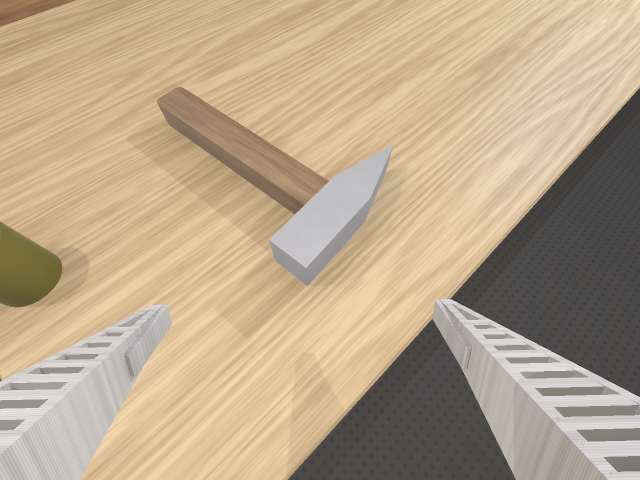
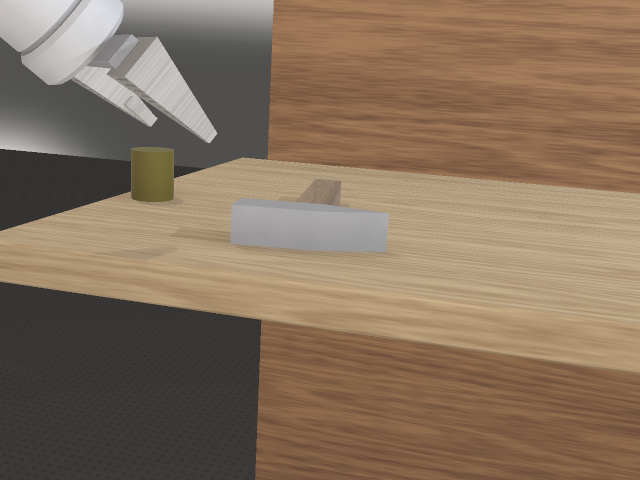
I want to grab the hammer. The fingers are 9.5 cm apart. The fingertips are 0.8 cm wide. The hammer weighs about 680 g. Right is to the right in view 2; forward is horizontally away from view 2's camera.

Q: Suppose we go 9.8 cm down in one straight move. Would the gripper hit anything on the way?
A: Yes
